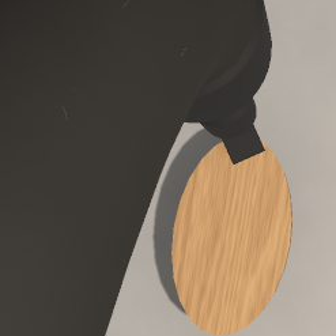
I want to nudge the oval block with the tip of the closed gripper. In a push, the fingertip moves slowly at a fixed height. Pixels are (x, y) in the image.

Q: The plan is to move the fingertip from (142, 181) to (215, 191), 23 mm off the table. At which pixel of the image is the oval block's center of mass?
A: (233, 235)

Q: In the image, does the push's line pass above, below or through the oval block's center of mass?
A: Above it

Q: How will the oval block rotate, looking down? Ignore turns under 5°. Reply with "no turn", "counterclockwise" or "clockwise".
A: clockwise
